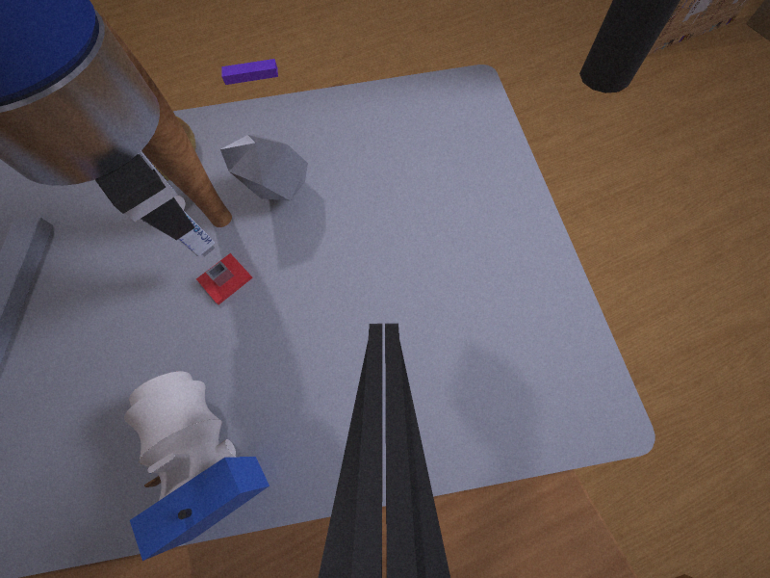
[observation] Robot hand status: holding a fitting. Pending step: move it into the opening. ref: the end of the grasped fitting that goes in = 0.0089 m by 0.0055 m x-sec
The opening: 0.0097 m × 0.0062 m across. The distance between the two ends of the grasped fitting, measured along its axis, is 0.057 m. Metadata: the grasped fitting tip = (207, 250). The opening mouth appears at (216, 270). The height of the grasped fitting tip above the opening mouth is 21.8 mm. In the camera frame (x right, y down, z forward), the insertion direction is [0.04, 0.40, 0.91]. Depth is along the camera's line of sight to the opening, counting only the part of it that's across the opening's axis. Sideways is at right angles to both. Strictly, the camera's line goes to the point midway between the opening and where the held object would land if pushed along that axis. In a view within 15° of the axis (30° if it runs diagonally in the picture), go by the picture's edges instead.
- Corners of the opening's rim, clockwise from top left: (208, 272), (220, 263), (225, 268), (213, 277)

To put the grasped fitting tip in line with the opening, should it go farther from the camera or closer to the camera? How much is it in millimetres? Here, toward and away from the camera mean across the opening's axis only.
0.1 mm closer
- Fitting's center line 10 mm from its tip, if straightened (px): (200, 242)

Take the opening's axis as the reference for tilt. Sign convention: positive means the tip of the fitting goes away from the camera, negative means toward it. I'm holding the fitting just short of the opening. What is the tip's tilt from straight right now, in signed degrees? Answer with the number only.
-6
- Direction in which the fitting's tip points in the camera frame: [0.14, 0.44, 0.89]
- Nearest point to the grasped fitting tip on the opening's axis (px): (201, 255)
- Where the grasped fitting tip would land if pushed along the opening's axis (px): (222, 265)

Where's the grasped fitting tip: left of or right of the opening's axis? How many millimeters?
4.9 mm right

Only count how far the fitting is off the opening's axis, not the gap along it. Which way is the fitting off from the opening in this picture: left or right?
right
